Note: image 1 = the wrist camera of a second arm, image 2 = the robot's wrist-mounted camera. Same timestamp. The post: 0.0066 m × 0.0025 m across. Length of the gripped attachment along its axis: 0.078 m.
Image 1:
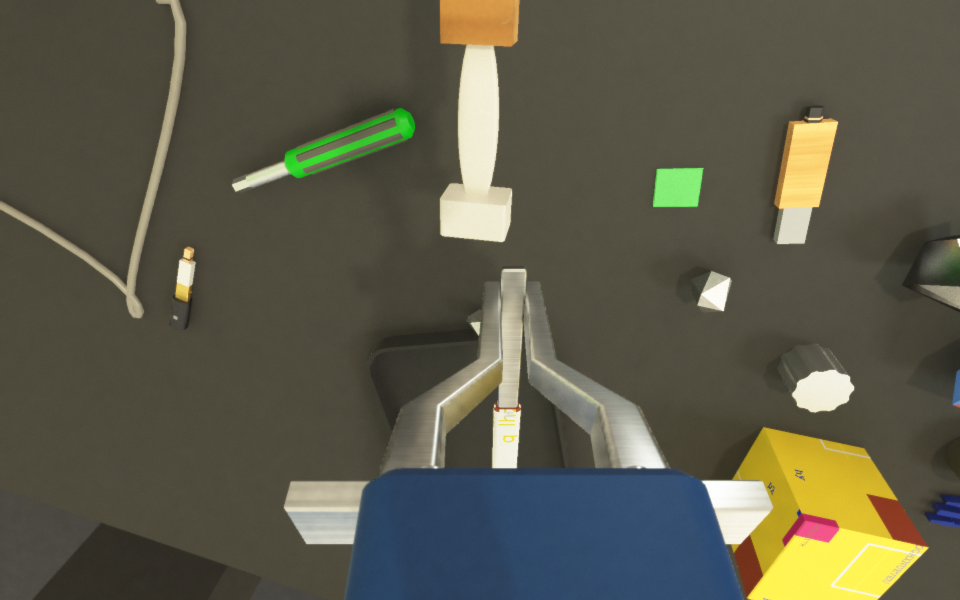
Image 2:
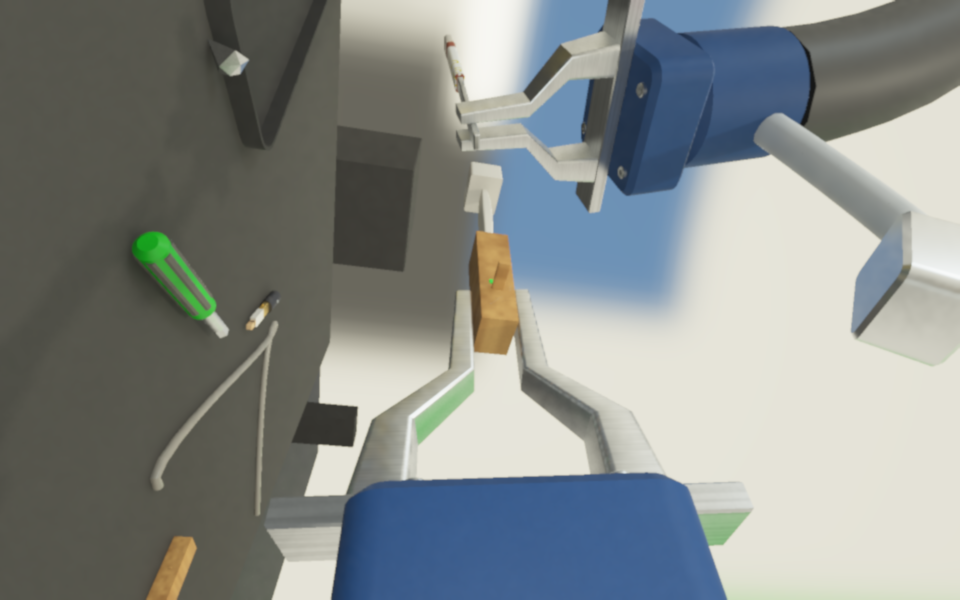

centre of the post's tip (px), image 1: (514,267)
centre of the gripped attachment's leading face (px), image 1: (476,229)
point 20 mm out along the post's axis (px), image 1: (517,197)
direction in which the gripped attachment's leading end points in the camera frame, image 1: [-0.02, 0.84, 0.54]
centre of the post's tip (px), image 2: (476,142)
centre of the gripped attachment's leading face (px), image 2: (481,182)
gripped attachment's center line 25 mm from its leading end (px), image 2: (485,220)
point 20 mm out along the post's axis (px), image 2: (484,170)
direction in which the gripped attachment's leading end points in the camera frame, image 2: [-0.04, -0.69, 0.72]
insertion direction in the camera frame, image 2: [-0.14, -0.70, 0.70]
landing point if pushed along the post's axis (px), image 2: (477,166)
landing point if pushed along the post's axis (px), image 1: (476,268)

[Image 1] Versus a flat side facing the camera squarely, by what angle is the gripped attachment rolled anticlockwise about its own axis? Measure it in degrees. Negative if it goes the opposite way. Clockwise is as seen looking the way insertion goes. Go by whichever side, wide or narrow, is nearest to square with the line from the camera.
-10.2

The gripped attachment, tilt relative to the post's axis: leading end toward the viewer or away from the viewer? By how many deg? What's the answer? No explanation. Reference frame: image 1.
5.9 deg toward

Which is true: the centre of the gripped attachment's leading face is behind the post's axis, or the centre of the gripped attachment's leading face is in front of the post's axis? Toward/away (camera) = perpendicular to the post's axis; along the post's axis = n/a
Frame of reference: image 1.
in front

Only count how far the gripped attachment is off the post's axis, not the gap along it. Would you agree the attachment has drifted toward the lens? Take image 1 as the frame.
Yes

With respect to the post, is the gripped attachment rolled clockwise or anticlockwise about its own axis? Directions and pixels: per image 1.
clockwise

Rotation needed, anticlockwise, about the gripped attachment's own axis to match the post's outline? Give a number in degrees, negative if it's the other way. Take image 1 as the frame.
10.4

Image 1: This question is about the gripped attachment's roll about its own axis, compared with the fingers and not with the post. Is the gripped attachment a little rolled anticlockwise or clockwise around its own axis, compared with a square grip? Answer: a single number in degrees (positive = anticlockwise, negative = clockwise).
-10.4

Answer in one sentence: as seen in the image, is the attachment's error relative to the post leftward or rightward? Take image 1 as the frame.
Its error is leftward.

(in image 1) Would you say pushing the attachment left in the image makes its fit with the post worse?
Yes
